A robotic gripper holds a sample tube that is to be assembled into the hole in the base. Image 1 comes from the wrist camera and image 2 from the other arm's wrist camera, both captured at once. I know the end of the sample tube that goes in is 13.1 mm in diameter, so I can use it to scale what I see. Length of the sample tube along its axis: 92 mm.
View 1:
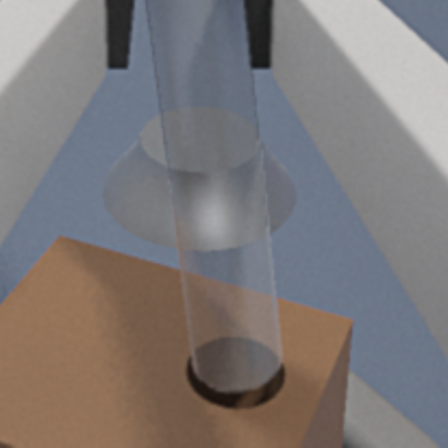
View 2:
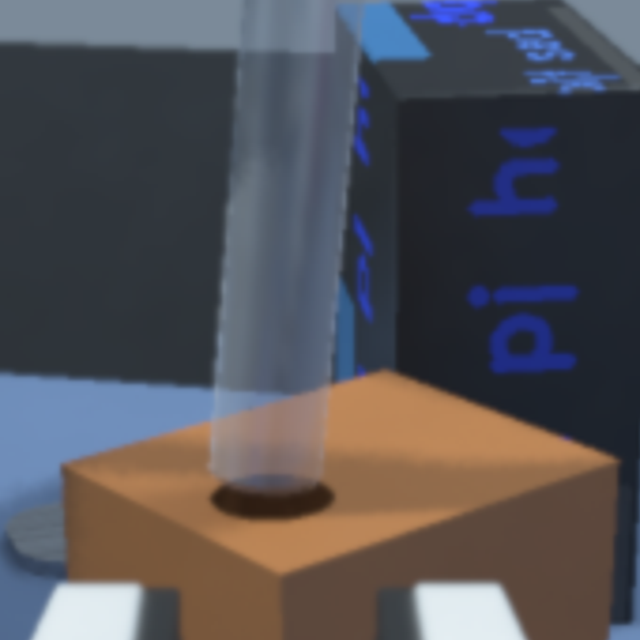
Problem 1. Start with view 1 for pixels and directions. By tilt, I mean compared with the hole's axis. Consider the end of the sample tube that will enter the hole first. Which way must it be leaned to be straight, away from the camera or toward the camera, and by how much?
Away from the camera, 2°

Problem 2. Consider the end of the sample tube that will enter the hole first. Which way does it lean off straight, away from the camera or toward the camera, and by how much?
Toward the camera, 2°
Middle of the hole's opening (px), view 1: x=235, y=371
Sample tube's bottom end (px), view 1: x=238, y=363
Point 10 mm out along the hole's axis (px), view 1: x=237, y=317
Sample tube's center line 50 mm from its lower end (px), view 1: x=202, y=57
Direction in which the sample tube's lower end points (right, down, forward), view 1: [0.11, 0.93, 0.34]
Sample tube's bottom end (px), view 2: x=264, y=479
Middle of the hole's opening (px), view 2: x=272, y=497
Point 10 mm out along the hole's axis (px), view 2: x=270, y=417
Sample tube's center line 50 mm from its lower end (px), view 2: x=300, y=41
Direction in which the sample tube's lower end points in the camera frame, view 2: [-0.08, 0.93, 0.36]
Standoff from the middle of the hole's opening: 2.2 mm
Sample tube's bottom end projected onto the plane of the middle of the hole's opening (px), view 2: x=265, y=496
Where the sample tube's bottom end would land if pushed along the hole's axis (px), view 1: x=237, y=375

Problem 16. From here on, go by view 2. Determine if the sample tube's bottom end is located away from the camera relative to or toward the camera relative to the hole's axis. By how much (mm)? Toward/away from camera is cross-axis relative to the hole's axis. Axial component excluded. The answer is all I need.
Away, 0.2 mm
